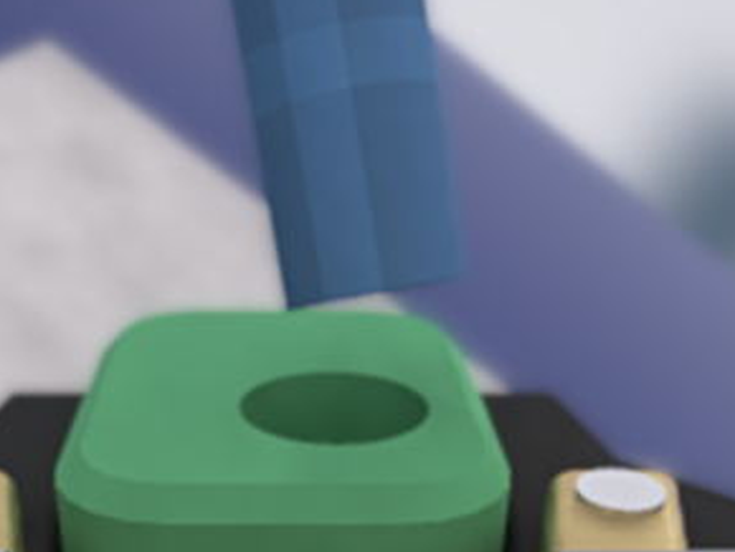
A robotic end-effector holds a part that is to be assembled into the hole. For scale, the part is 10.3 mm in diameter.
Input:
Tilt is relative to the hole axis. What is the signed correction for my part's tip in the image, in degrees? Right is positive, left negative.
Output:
-12°
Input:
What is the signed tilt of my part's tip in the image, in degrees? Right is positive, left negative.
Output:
12°
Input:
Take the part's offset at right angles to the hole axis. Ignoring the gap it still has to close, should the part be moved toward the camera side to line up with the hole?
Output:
Yes
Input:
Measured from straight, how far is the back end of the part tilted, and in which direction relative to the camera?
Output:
18°, away from the camera
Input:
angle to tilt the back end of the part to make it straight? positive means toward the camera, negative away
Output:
+18°
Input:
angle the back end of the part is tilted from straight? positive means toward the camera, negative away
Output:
-18°
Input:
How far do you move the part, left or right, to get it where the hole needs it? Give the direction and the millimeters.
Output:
2 mm left
